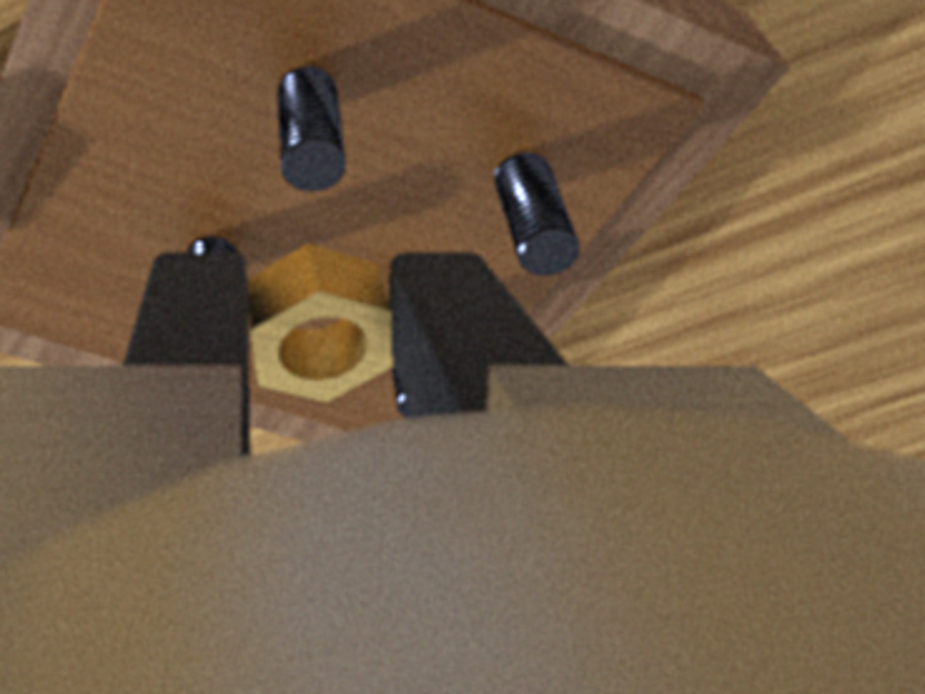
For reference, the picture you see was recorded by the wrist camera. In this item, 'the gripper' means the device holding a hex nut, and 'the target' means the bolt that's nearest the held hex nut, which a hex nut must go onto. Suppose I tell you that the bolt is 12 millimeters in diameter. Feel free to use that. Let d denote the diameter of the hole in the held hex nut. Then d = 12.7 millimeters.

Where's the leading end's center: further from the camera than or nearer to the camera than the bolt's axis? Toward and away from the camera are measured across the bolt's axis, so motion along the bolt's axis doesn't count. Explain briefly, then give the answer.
Leading end at [312, 298], bolt at [313, 167]
Gap along the axis ≈ 37.1 mm
Pushed straight on, it lands at [301, 152]
Its miss has a component of 16.5 px nearer to the camera
Scale that way ≈ 4.62 px/mm
Offset = 16.5 / 4.62 = 3.6 mm
Answer: nearer
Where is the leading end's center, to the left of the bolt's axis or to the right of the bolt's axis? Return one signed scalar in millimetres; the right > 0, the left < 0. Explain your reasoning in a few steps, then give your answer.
Leading end at [312, 298], bolt at [313, 167]
Gap along the axis ≈ 37.1 mm
Pushed straight on, it lands at [301, 152]
Its miss has a component of 11.4 px to the left
Scale that way ≈ 5.73 px/mm
Offset = 11.4 / 5.73 = 2.0 mm
Answer: -2.0
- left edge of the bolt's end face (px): [281, 170]
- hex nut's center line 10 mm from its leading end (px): [323, 348]
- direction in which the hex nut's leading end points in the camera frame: [-0.10, -0.61, 0.79]
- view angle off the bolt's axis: 36°
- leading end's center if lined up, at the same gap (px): [327, 315]
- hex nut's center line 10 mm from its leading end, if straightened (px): [316, 348]
